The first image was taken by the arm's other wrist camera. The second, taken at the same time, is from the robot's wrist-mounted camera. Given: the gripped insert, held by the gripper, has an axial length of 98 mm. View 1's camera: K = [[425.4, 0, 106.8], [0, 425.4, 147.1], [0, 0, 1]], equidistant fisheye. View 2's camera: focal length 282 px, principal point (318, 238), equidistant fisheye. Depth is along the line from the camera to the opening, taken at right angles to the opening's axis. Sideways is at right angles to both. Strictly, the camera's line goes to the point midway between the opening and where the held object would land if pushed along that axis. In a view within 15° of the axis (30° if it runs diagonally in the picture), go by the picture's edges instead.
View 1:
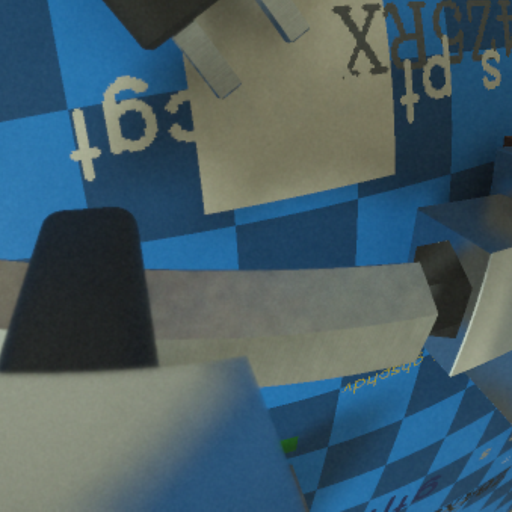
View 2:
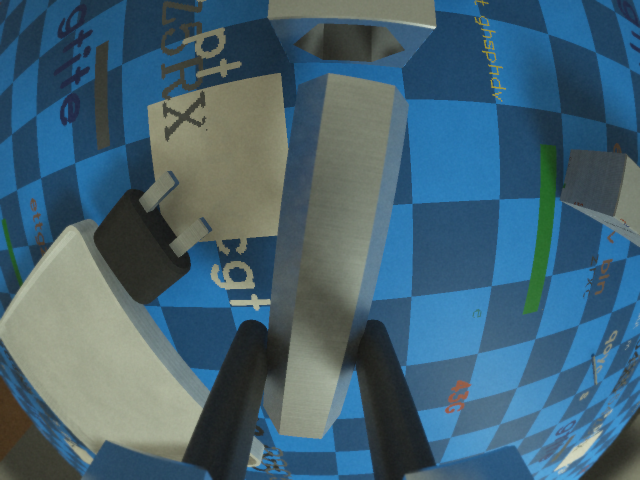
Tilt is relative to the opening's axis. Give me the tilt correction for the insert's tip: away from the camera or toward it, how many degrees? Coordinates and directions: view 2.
Toward the camera, 3°
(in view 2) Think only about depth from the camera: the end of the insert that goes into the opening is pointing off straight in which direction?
Away from the camera
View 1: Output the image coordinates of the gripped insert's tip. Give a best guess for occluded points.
(400, 310)
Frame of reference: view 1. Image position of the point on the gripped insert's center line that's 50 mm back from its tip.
(208, 327)
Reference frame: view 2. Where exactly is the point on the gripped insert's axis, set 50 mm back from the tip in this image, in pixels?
(323, 289)
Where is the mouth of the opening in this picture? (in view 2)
(349, 45)
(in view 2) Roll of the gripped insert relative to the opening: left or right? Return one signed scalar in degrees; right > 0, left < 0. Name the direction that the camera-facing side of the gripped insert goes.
3
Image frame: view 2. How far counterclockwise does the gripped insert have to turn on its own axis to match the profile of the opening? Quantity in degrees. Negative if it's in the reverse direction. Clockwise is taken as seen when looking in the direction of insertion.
3
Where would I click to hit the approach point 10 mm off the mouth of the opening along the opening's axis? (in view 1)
(408, 297)
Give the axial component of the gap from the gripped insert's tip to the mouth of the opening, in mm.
14 mm
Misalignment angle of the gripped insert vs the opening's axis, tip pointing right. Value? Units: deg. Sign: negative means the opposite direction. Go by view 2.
7
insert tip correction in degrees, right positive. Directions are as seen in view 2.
-7
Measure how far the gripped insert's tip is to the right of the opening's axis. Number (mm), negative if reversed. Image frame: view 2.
1
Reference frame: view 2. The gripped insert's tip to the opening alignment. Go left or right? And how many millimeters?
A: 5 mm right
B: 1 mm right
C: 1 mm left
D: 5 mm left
C
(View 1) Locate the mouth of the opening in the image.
(436, 290)
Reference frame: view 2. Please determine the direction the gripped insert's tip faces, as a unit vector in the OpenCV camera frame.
[0.15, -0.96, -0.25]
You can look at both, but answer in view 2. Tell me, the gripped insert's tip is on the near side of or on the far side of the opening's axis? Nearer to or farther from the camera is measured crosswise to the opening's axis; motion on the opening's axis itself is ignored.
Near side
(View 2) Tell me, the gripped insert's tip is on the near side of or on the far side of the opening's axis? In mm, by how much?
Near side, 3 mm
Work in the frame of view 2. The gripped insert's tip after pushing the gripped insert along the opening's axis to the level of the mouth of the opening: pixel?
(355, 41)
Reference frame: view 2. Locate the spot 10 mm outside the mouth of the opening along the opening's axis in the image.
(349, 80)
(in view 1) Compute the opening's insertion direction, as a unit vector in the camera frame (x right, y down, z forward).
[1.00, -0.05, -0.04]
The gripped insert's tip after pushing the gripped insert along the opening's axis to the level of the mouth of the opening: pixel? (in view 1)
(441, 300)
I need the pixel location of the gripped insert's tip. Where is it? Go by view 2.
(354, 93)
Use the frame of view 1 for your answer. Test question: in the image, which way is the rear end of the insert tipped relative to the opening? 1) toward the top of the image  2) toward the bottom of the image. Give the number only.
1
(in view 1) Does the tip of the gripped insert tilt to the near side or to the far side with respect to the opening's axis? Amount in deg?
Far side, 6°
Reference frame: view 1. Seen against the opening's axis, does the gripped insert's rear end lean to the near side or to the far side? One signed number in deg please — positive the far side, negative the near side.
-6
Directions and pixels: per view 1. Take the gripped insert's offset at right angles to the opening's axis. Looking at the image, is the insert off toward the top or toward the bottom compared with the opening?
It's off toward the bottom of the image.
